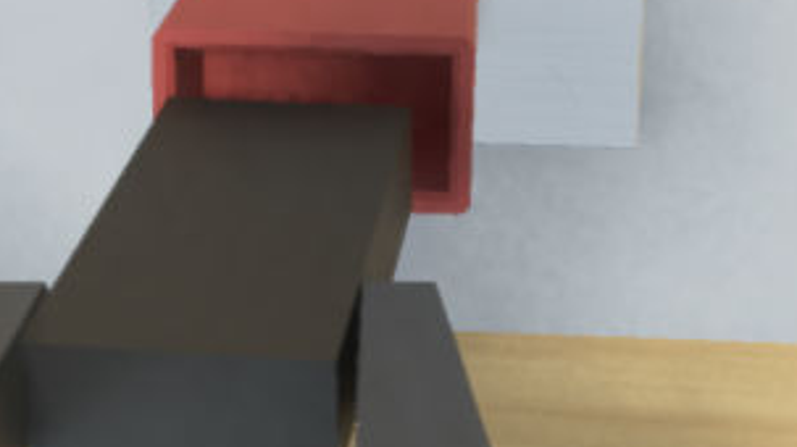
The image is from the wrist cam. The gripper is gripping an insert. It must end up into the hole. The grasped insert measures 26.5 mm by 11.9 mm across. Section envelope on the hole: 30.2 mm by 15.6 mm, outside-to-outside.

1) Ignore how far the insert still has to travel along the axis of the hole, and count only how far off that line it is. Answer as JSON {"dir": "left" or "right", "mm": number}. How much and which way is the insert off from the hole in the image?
{"dir": "left", "mm": 1}
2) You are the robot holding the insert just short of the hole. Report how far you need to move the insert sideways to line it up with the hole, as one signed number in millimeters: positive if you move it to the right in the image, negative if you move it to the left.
+1 mm
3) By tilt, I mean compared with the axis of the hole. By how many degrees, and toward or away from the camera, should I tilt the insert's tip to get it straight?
7 degrees, away from the camera.
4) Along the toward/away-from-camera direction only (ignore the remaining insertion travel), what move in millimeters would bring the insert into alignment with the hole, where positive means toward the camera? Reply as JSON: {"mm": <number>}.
{"mm": 3}
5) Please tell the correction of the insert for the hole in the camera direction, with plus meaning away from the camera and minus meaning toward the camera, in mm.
-3 mm
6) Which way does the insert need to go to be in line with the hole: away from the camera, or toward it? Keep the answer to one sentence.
It needs to go toward the camera.
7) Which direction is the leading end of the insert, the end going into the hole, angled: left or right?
right
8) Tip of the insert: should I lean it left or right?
Left.
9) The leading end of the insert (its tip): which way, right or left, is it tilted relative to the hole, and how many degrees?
Right, 2°
